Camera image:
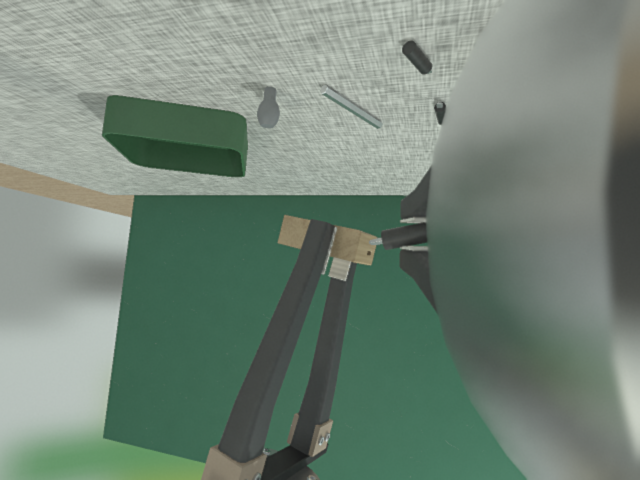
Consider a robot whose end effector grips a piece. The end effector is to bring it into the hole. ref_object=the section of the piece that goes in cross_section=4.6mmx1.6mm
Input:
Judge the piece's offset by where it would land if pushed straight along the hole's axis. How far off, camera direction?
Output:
22.8 mm too close to the camera.
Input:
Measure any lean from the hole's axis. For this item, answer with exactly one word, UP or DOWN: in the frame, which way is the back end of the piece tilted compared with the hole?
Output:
UP
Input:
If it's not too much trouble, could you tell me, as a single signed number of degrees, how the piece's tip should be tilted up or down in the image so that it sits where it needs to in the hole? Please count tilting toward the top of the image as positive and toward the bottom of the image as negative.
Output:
+22°
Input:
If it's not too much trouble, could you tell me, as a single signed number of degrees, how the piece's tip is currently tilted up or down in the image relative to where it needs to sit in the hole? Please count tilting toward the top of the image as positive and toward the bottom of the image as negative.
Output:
-22°
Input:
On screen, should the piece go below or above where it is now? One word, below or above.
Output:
below
